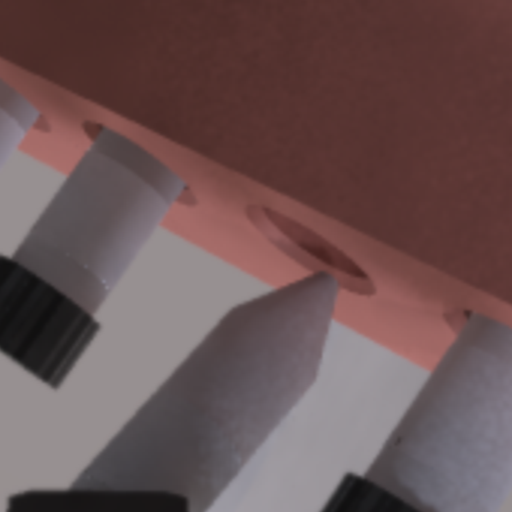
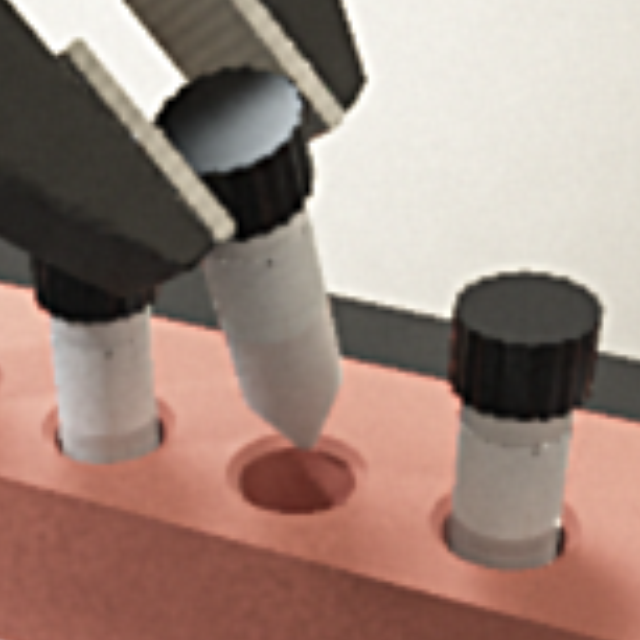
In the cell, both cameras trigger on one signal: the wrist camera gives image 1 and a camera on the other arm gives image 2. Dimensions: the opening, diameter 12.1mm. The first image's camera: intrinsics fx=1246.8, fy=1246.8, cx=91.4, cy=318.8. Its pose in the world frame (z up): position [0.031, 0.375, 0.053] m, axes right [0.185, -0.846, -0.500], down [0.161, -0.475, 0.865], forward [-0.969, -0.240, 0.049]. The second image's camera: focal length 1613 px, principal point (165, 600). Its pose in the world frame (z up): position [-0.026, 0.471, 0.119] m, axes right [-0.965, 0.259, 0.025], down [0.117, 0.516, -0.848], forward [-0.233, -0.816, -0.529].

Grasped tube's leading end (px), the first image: (328, 281)
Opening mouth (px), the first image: (309, 250)
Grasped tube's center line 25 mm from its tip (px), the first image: (166, 466)
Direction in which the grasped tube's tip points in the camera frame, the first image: [0.65, -0.67, 0.37]
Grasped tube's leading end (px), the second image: (306, 440)
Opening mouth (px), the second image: (296, 471)
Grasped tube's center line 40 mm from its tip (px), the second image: (231, 144)
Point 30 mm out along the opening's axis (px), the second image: (298, 201)
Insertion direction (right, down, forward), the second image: [0.05, 0.76, 0.64]
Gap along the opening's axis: 0.6 mm
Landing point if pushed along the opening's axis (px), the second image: (306, 444)
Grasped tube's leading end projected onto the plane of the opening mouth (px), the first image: (331, 276)
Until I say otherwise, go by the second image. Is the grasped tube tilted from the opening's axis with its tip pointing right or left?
Right
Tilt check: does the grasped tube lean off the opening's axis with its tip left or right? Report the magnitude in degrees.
Right, 10°
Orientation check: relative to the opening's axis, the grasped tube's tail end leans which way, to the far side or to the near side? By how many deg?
Near side, 16°
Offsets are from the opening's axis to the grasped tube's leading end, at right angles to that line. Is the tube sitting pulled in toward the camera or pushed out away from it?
Pushed out away from the camera, 4.8 mm.
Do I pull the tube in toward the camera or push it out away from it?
Pull it in toward the camera, 4.8 mm.
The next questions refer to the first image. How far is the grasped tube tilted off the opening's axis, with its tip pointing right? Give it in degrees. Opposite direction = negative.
+6
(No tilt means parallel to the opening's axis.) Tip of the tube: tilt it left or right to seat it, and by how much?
Left by 6°
